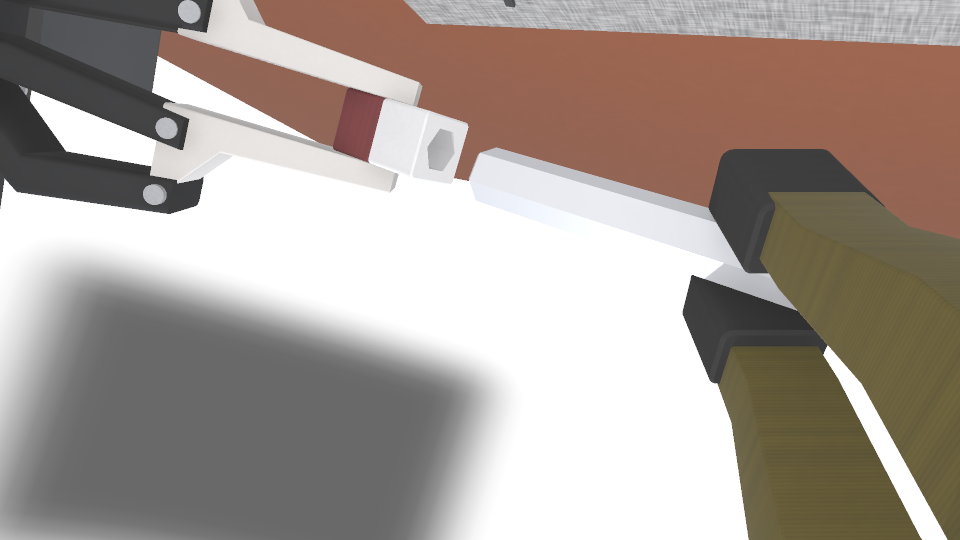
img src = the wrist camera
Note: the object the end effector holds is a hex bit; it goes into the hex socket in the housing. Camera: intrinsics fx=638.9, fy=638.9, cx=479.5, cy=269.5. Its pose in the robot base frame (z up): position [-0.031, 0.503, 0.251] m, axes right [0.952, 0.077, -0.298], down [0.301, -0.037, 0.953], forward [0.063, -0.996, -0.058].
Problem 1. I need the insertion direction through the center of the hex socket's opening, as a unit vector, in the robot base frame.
[-0.84, -0.54, -0.12]

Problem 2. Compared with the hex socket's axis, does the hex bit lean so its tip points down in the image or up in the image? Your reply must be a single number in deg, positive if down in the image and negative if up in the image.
+1

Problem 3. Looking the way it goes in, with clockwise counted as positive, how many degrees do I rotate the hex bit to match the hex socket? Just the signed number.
+19

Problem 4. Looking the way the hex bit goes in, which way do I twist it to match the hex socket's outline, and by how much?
Clockwise, 19°

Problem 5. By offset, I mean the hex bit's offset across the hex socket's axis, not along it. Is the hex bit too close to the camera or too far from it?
Too close

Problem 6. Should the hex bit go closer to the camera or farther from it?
Farther

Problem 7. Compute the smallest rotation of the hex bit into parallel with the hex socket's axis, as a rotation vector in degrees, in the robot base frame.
[1, -1, 0]

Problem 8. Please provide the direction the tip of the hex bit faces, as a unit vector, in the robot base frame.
[-0.84, -0.54, -0.10]
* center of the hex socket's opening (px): (441, 150)
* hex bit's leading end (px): (483, 173)
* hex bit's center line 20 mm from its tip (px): (585, 205)
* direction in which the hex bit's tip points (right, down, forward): [-0.81, -0.33, 0.49]
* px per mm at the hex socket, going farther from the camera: 2.7
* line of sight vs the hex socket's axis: 54 degrees
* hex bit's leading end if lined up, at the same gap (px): (541, 183)
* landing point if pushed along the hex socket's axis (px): (373, 135)
